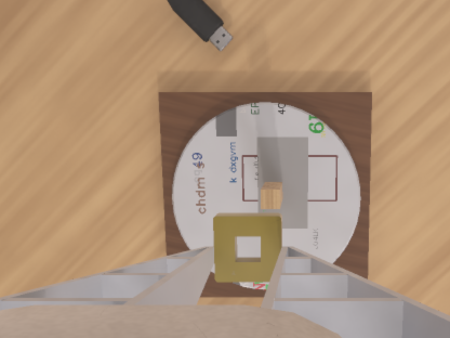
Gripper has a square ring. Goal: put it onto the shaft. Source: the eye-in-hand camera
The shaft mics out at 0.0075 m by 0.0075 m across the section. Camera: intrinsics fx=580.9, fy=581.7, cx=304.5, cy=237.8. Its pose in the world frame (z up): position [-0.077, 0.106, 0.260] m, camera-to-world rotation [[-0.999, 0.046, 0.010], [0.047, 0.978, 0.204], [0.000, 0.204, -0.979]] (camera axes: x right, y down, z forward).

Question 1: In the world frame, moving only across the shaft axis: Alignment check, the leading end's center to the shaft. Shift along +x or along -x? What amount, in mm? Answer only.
-x, 5 mm
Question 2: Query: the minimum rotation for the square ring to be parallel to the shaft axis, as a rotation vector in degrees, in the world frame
[0, 0, 0]
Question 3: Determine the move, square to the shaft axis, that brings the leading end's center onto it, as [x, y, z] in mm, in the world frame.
[-4.9, -9.2, 0.0]
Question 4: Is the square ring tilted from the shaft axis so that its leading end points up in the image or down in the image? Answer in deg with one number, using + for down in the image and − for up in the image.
0
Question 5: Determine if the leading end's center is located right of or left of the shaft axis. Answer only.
left
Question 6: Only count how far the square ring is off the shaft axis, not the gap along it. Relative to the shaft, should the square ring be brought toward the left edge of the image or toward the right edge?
It should be brought toward the right edge.
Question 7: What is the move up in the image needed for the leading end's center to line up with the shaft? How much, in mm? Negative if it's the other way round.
9
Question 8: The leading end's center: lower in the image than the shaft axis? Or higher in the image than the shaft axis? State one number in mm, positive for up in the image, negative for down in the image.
-9
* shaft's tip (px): (270, 199)
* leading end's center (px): (249, 245)
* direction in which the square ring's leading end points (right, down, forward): [0.00, -0.20, 0.98]
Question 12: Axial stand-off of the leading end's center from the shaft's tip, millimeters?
Can't tell exactly when looking along the axis: roughly 27 to 50 mm. A side view would help.
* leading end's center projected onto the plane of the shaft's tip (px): (259, 223)
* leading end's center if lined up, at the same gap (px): (262, 216)
